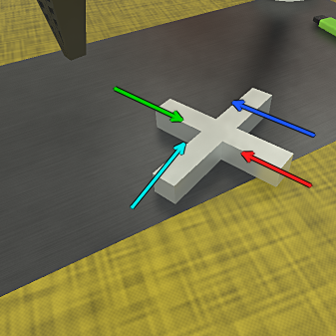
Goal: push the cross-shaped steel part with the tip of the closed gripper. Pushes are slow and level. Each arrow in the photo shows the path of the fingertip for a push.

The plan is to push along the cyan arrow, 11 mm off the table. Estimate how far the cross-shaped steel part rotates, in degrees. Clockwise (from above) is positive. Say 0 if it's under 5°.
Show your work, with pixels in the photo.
The push goes from [132, 207] to [183, 144].
In the photo, it goes mostly up.
The center of mass is at [218, 139].
The push's line passes left of the center of mass.
Pushing up, left of the center of mass, turns it clockwise.
Answer: 14
